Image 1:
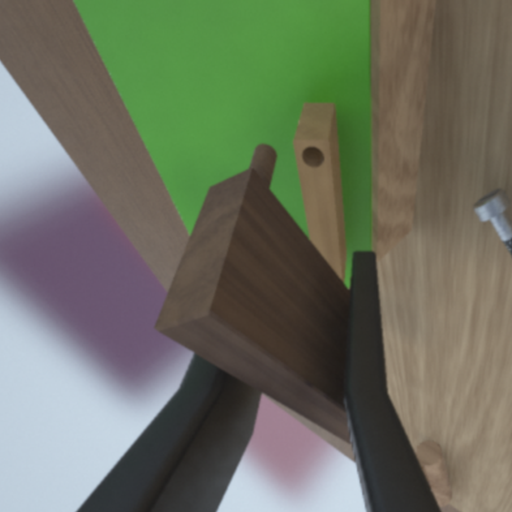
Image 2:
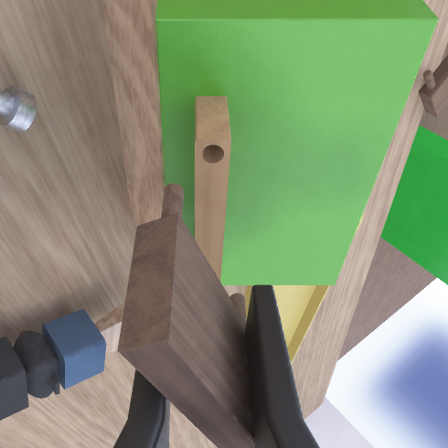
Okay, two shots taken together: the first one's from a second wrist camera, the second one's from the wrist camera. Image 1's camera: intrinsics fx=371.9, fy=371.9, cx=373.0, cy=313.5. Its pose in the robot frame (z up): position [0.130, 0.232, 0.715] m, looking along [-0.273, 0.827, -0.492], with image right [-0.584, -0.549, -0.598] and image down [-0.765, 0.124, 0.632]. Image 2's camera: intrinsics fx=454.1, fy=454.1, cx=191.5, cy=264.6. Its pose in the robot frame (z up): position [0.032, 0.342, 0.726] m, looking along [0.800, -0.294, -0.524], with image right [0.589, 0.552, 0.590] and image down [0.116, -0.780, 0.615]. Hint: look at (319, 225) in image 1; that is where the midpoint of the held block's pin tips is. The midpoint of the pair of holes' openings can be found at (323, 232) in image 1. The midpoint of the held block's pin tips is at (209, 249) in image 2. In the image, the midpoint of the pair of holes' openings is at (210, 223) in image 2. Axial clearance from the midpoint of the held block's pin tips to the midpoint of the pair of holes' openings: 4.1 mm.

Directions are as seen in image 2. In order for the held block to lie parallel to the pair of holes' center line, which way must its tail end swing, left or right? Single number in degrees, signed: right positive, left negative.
1
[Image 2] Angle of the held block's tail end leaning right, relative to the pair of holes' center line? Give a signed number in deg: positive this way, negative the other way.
-1
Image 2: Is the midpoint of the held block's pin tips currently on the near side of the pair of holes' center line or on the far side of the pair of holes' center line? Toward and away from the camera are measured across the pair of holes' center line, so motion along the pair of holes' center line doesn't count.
far side
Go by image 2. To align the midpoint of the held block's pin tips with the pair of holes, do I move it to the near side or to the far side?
near side
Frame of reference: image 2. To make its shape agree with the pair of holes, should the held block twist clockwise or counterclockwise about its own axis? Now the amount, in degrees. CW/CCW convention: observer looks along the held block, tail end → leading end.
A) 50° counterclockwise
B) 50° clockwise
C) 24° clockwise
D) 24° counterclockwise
C
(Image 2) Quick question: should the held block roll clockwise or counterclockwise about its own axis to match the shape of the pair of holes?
clockwise
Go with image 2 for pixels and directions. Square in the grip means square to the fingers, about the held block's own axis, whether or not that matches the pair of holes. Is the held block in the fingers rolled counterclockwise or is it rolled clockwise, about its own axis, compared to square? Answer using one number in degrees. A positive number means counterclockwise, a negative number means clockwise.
24
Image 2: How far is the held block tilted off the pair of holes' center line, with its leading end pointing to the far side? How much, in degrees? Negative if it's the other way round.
2
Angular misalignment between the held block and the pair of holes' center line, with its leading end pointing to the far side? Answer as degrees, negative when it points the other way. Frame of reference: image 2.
2
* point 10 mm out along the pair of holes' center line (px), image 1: (319, 259)
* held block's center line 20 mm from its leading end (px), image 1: (313, 288)
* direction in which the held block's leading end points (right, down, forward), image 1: [-0.02, -0.81, 0.58]
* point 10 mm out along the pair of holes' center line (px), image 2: (211, 251)
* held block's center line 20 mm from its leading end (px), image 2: (209, 311)
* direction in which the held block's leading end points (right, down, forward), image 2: [0.03, -0.74, 0.68]
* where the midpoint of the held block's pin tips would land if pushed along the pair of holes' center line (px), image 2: (208, 238)
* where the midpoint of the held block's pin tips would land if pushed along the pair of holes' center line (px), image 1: (321, 215)
